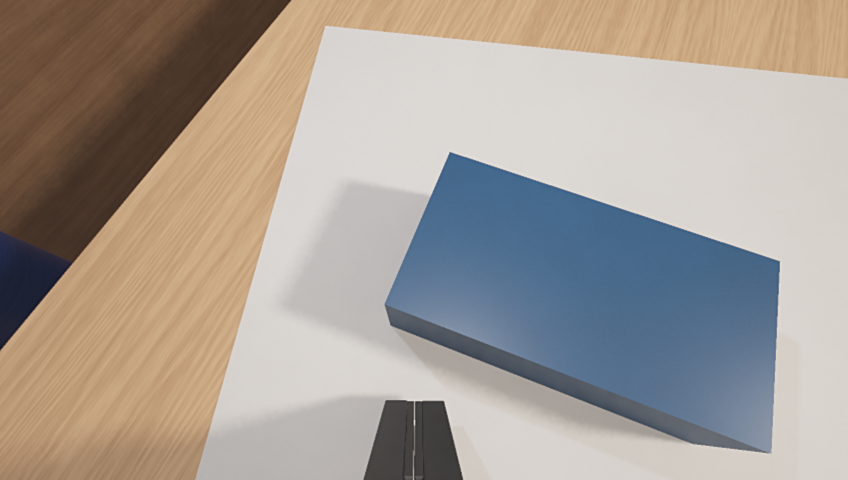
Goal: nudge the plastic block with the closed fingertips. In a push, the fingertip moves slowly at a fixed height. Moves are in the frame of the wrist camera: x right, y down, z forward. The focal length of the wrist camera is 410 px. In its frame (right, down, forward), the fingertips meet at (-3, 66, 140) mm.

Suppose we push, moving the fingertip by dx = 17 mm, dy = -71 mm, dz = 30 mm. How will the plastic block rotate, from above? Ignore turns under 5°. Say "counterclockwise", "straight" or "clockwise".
clockwise
